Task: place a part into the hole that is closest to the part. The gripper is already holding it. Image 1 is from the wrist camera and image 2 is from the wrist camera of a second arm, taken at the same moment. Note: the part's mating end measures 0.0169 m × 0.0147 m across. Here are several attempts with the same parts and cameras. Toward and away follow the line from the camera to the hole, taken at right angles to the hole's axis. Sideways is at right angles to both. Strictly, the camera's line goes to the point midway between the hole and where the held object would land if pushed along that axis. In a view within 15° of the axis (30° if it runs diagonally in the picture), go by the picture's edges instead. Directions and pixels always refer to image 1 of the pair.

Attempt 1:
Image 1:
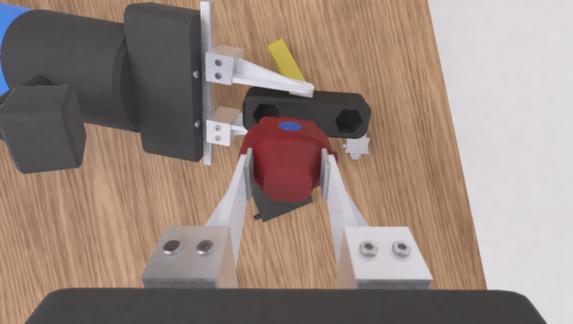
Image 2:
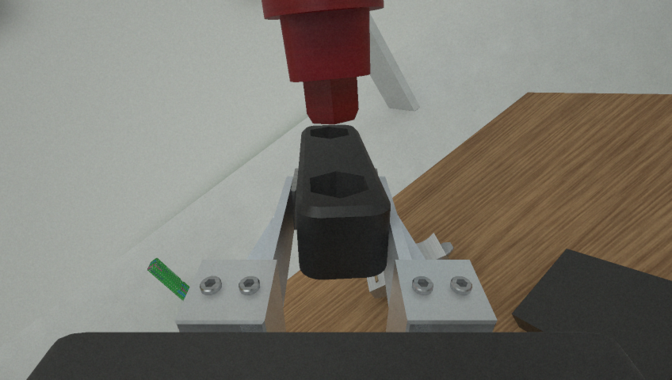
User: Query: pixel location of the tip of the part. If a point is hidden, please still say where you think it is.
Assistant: (286, 127)

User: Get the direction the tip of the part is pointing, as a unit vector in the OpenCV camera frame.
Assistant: [0.00, -0.47, 0.88]

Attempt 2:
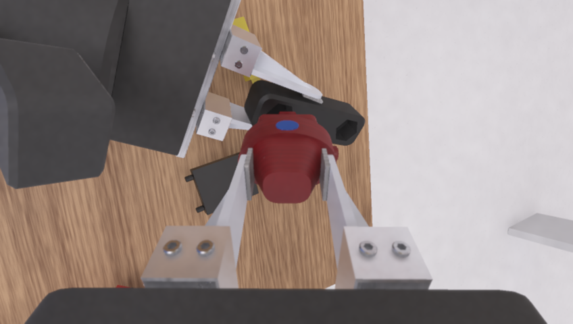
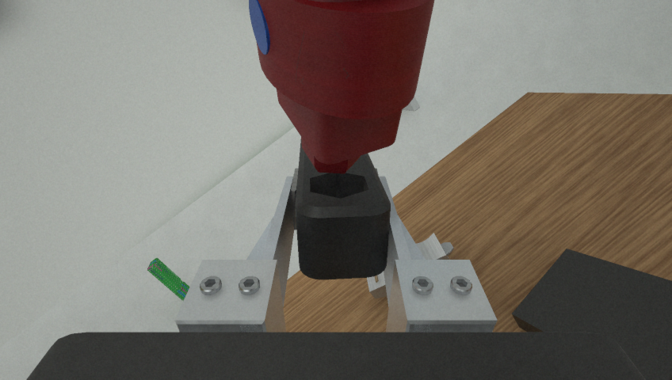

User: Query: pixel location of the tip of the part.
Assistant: (287, 121)

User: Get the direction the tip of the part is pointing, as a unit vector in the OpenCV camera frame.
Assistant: [0.00, -0.53, 0.85]
